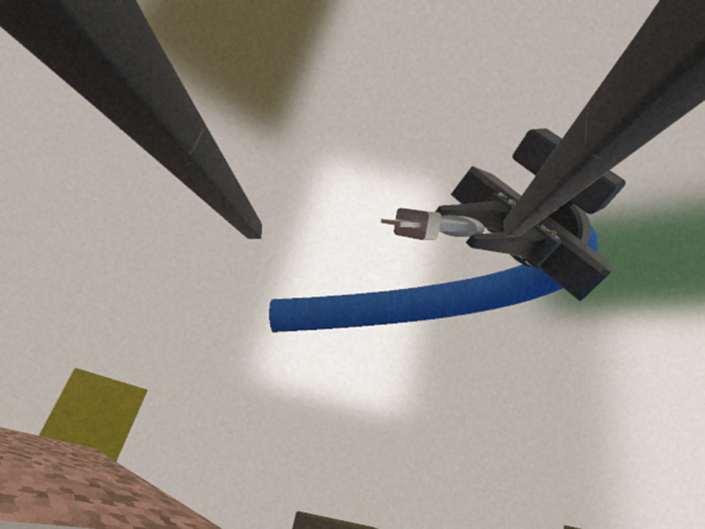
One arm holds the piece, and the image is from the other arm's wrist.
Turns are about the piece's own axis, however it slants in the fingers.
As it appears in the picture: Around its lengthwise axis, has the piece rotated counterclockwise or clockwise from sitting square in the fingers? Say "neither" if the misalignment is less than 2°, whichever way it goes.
Counterclockwise
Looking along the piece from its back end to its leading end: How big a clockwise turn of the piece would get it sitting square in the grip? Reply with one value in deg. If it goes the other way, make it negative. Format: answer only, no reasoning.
-30
